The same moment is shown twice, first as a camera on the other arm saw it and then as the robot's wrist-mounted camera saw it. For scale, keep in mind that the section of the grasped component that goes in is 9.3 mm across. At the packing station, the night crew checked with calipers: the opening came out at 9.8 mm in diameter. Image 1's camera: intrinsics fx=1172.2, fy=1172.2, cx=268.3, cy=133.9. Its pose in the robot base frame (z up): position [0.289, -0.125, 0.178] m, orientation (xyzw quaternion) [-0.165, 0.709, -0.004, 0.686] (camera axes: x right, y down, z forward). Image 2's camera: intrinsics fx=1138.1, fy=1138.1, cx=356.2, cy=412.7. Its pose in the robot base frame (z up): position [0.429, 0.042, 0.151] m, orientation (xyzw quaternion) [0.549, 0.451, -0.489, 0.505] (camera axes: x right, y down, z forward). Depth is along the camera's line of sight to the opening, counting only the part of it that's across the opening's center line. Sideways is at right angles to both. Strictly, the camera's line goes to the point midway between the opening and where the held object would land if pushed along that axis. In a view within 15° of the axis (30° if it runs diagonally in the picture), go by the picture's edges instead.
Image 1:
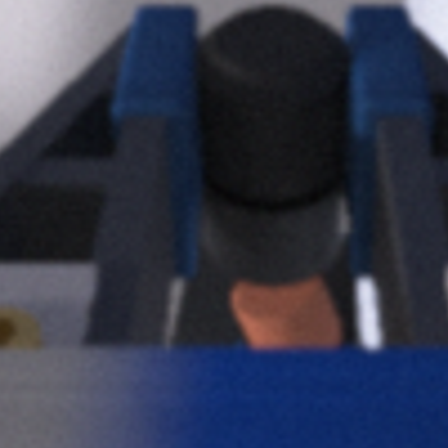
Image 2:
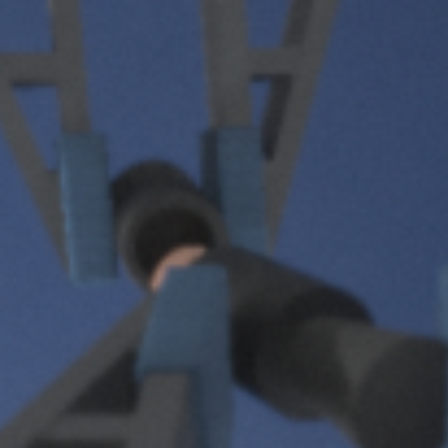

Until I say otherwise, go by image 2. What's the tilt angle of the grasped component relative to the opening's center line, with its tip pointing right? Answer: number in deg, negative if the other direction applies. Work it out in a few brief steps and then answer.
Tip at [189, 287]
30 mm back along its center line: [327, 360]
If it were straight, that would be at [237, 379]
The difference has a component of 90.1 px right
At about 11.1 px/mm, that's 90.1 / 11.1 = 8.1 mm
Its rear end leans asin(8.1 / 30) = 16° that way, so its tip points left
=> -16
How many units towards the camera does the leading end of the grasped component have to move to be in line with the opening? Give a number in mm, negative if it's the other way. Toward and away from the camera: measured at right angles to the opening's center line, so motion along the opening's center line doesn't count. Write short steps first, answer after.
Image 2: tip at [189, 287], opening at [175, 247]
Image 1: tip at [275, 285], opening at [273, 238]
Let g be the gap along the axis, d the offset away from image 2's camera, and s the offset to the right in image 2
s ≈ -0.7 mm
In image 2 it looks 4.6 mm out along the axis: 0.27 g + 0.96 d + 0.01 s = 4.6
In image 1 it looks 4.8 mm out along the axis: 0.69 g - 0.66 d + 0.29 s = 4.8
Solving: g = 9.3 mm, d = 2.2 mm
=> 2.2
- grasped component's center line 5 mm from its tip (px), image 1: [288, 316]
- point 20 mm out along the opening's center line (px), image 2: [201, 294]
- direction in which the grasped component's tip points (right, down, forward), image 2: [-0.54, -0.31, 0.79]
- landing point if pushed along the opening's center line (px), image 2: [178, 266]
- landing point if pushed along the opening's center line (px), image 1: [274, 222]
